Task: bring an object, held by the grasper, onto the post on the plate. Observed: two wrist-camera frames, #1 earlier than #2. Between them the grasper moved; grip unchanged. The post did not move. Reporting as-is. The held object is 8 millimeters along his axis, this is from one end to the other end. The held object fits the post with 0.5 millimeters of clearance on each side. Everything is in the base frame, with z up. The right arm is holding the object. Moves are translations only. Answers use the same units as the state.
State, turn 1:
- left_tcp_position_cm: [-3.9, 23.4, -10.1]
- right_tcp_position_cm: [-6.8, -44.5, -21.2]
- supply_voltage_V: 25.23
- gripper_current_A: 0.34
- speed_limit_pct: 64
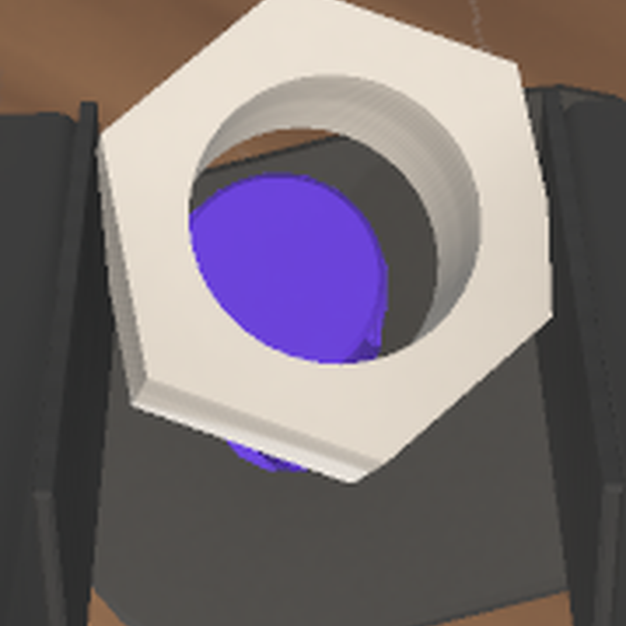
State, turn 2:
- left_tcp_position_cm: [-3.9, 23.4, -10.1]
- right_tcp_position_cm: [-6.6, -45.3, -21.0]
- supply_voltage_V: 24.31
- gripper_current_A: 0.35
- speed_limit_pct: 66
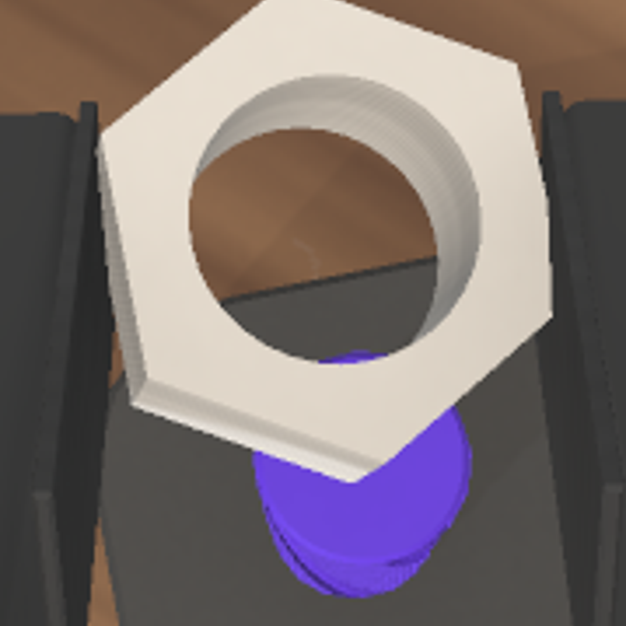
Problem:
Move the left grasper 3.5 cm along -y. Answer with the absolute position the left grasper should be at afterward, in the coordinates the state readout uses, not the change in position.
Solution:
[-3.9, 19.9, -10.1]
